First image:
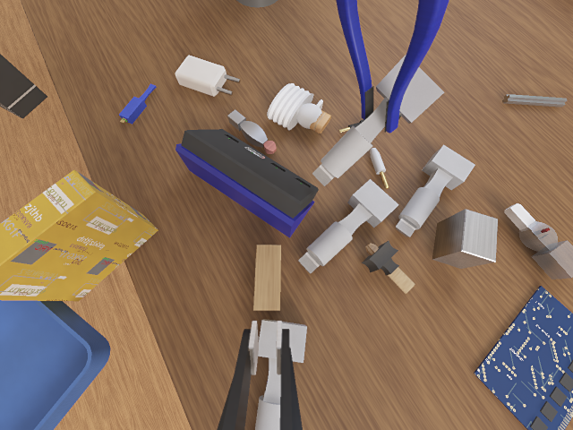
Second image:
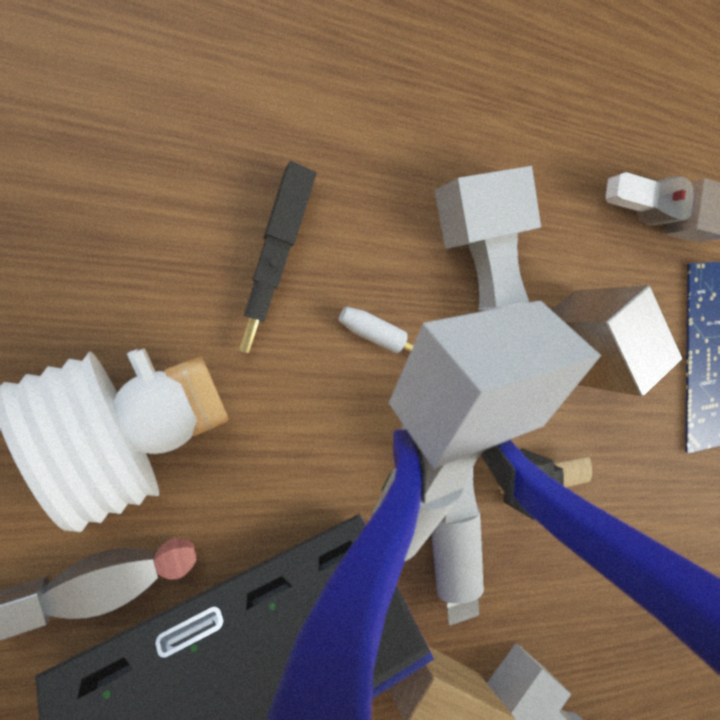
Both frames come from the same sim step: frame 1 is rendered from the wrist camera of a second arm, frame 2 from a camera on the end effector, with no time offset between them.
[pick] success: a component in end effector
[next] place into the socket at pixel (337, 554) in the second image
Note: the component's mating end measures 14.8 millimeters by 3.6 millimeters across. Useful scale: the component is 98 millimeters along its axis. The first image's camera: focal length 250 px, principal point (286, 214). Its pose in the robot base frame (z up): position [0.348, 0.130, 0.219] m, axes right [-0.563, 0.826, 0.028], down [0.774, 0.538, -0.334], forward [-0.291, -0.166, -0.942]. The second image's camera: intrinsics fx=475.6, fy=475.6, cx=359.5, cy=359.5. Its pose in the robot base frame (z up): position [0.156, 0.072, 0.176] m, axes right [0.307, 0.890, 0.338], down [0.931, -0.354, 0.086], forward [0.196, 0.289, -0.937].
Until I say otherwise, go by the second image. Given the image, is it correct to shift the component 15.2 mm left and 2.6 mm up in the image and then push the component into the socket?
No. Swing the component's tail end 12 degrees left and 9 degrees down in the image, pivoting on its tip. Then make that move, and slide it straight in.

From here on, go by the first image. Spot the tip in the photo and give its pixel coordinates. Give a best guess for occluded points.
(318, 179)

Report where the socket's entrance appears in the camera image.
(303, 182)

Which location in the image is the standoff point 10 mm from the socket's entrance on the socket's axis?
(308, 172)

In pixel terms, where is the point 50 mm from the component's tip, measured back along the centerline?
(365, 133)

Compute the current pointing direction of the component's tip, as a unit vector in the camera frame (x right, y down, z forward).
[-0.64, 0.63, 0.45]

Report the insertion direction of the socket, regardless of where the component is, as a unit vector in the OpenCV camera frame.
[-0.42, 0.78, 0.46]

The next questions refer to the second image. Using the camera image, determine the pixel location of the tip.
(382, 553)

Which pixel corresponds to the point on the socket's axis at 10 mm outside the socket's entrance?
(337, 546)

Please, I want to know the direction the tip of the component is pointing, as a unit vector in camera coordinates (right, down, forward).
[-0.24, 0.70, 0.67]

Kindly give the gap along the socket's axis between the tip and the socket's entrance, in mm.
12.3 mm

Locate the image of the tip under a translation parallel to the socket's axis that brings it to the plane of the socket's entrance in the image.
(380, 562)

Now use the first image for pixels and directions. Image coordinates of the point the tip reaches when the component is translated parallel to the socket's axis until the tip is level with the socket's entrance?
(311, 192)

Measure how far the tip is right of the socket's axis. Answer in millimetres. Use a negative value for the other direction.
+10.7

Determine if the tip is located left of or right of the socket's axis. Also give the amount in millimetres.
Right, 10.7 mm

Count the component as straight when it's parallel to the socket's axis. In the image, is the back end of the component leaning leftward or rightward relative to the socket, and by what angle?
Rightward, 15°

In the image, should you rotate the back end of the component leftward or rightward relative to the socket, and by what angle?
Leftward, 15°
